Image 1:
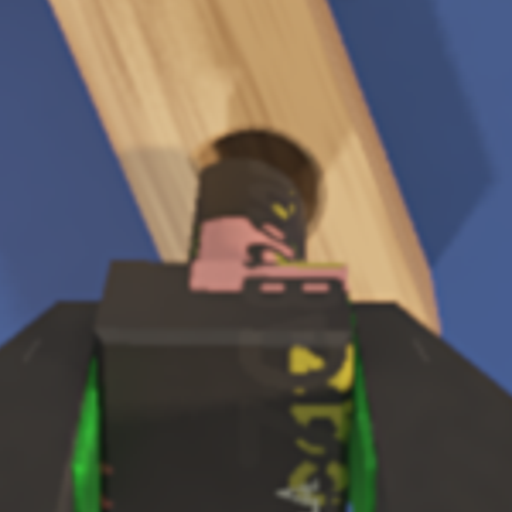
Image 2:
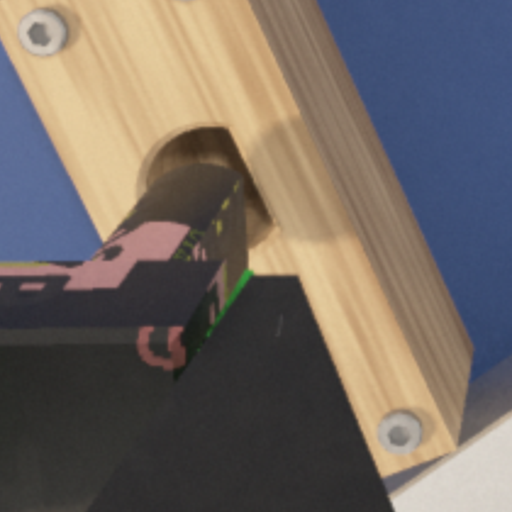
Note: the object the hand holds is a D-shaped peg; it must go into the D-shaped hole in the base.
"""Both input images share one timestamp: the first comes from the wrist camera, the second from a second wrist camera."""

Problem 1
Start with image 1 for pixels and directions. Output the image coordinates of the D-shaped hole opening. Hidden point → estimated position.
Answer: (252, 194)
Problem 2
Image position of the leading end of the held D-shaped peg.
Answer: (238, 219)
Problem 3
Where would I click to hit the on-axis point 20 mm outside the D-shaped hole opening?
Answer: (248, 260)
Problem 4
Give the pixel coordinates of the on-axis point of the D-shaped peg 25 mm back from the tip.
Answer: (232, 312)
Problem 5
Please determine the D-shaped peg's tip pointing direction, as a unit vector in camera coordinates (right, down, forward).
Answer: [0.03, -0.29, 0.96]
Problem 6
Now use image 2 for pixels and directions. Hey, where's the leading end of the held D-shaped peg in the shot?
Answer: (207, 227)
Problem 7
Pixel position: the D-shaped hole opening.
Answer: (213, 195)
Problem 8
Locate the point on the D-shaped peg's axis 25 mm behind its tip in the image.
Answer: (147, 319)
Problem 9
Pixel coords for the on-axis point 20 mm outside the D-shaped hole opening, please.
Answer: (171, 259)
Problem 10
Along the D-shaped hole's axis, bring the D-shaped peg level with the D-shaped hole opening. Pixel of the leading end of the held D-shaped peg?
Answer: (225, 199)
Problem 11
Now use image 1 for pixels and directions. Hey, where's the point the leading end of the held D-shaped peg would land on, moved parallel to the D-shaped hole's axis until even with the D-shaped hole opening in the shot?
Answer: (241, 190)
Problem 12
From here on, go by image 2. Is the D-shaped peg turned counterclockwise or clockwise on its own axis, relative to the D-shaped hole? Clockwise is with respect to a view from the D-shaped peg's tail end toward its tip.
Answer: clockwise
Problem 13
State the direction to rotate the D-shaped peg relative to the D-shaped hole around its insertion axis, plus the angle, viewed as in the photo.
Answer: counterclockwise, 21°
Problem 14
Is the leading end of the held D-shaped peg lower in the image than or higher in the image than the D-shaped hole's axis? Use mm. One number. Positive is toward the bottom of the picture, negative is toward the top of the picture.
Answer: 1
